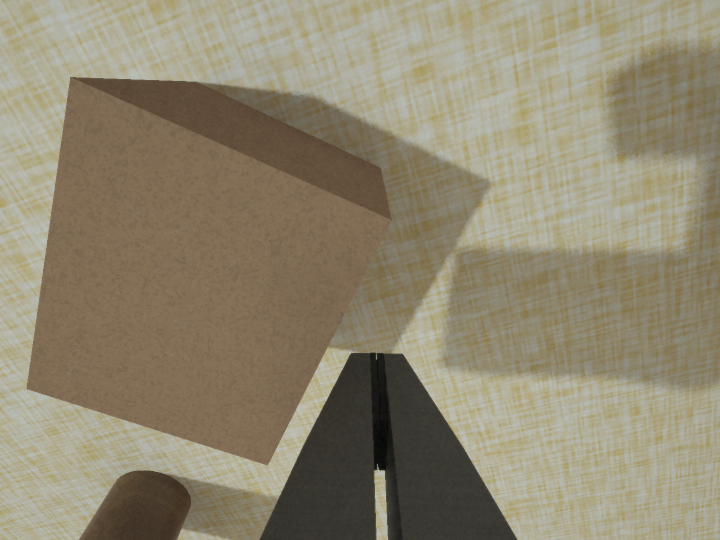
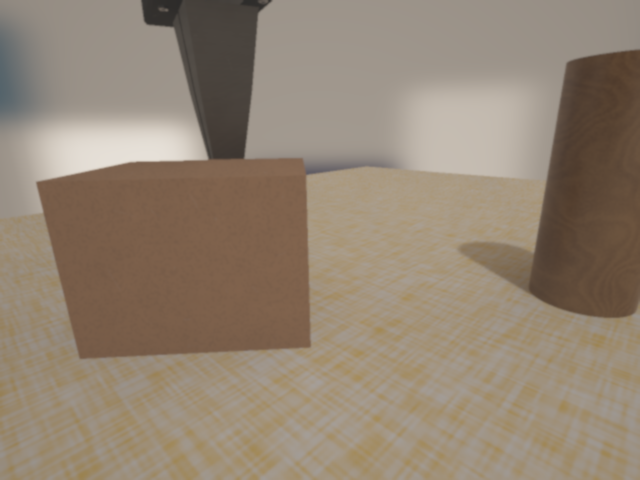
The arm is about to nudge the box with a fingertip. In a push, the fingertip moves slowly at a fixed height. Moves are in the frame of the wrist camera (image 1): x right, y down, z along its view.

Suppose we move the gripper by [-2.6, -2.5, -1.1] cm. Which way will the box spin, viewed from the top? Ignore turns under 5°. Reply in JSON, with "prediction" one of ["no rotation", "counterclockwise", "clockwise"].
{"prediction": "counterclockwise"}

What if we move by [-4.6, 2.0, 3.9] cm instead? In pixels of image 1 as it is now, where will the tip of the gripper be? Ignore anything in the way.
[257, 398]

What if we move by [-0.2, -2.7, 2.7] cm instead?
[366, 282]

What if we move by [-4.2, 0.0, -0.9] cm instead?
[228, 382]

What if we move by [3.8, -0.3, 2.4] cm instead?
[479, 349]

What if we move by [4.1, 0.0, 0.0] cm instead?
[510, 374]

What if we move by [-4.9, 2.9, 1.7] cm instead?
[230, 445]

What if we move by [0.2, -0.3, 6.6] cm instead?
[373, 331]
